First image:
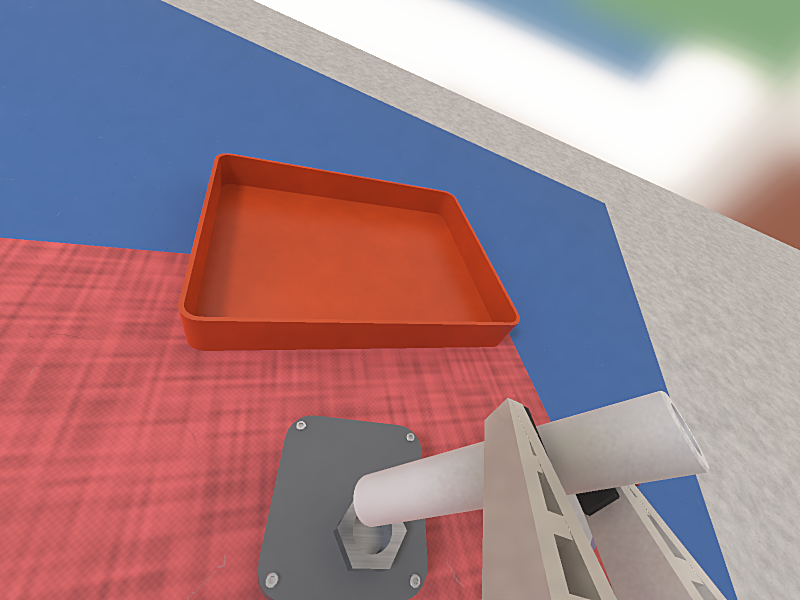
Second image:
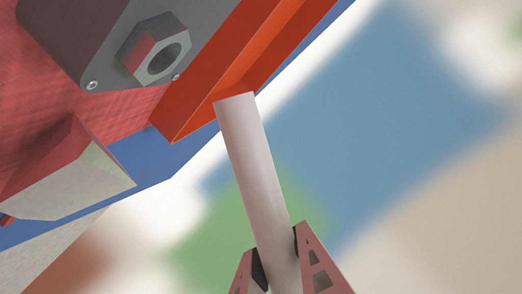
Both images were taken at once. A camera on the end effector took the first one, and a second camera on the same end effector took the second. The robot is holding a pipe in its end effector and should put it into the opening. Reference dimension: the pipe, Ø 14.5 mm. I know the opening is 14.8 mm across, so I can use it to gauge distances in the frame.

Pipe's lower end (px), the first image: (371, 499)
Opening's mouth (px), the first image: (372, 529)
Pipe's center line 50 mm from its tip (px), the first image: (511, 468)
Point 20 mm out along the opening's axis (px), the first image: (387, 518)
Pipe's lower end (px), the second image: (232, 97)
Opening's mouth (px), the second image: (164, 59)
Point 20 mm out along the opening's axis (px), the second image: (205, 102)
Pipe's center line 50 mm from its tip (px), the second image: (272, 230)
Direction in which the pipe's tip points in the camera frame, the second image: [-0.28, -0.95, -0.15]
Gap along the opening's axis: 25 mm
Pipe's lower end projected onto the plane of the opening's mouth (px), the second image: (182, 44)
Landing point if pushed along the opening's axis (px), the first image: (355, 515)

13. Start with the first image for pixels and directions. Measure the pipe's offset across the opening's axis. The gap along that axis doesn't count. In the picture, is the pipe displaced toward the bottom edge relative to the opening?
No

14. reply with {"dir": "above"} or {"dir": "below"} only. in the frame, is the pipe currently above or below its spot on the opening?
{"dir": "above"}

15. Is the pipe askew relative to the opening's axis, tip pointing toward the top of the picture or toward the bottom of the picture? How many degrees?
Up, 1°

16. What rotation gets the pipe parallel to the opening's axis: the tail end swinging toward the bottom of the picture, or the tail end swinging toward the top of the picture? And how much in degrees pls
Up, 1°

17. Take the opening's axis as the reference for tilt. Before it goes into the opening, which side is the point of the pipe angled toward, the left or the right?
It's angled toward the left.

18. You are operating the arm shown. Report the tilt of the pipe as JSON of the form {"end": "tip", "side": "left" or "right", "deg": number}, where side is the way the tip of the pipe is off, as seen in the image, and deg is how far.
{"end": "tip", "side": "left", "deg": 28}

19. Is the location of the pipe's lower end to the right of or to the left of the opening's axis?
Left

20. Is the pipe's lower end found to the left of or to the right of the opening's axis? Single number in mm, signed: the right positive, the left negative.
-7
